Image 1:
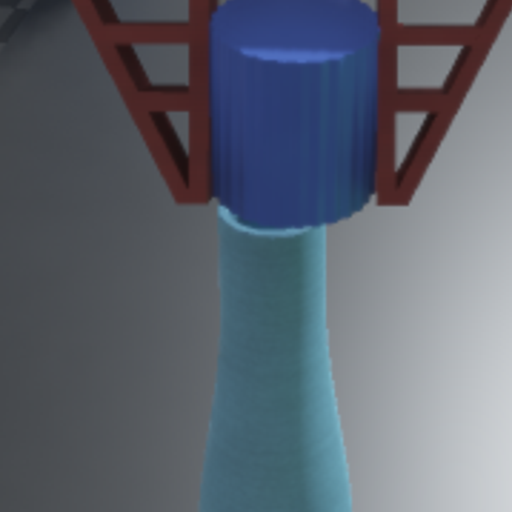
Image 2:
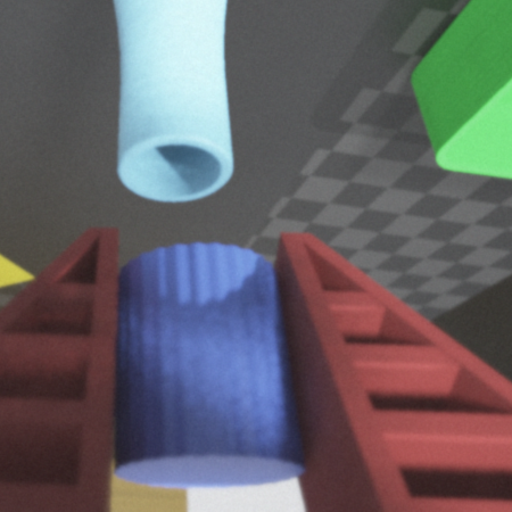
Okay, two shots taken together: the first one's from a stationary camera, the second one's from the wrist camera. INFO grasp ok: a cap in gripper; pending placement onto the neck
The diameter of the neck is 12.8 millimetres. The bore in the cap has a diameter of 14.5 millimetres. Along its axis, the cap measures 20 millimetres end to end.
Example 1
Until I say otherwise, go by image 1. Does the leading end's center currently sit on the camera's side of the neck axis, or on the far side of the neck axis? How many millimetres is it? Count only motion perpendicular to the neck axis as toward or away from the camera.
camera's side, 9.4 mm

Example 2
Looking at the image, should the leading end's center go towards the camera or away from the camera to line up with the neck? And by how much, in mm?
away, 9.4 mm

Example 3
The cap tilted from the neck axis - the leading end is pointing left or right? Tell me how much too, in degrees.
left, 1 degree

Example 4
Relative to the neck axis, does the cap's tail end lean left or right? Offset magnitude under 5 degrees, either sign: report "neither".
neither

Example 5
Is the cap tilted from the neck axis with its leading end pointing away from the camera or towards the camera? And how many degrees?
0 degrees

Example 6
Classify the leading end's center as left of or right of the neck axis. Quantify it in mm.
right, 2.5 mm

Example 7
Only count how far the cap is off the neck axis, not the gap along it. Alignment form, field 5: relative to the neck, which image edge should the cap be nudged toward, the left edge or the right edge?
Left edge

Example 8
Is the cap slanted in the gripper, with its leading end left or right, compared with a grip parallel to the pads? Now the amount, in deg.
left, 1 degree
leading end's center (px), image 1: (293, 184)
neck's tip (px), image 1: (271, 206)
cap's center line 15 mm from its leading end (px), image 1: (295, 66)
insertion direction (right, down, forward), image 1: [-0.01, 0.88, 0.48]
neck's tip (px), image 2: (174, 172)
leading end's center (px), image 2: (194, 280)
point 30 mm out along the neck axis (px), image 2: (183, 464)
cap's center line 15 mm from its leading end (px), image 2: (204, 416)
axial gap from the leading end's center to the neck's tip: 8.8 mm
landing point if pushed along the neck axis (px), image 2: (191, 215)
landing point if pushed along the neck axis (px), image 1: (293, 250)
